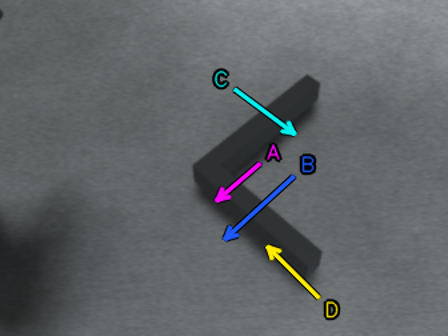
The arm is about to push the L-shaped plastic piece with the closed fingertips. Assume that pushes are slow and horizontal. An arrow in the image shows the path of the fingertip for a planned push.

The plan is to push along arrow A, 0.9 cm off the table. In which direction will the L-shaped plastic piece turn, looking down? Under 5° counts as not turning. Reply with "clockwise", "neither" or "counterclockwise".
neither
